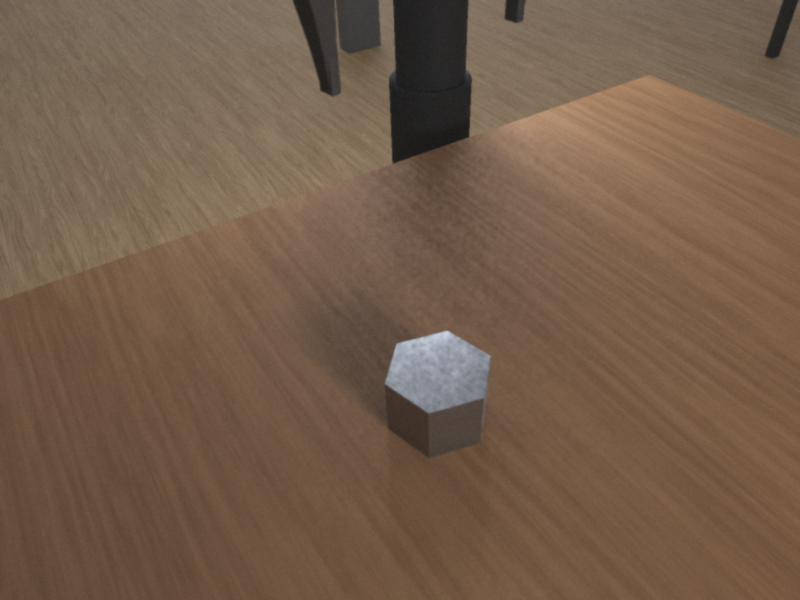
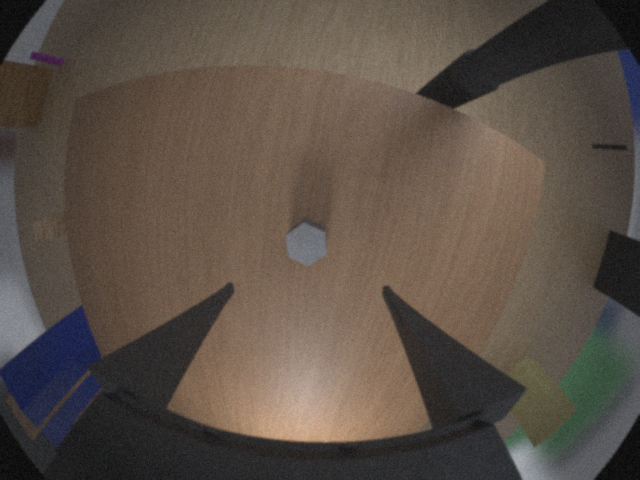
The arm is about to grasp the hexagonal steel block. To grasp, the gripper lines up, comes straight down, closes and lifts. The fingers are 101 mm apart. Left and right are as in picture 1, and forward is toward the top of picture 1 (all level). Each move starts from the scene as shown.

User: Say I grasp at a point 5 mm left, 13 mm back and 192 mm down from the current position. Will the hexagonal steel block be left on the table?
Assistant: No.

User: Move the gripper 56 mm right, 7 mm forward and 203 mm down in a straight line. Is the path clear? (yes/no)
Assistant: no
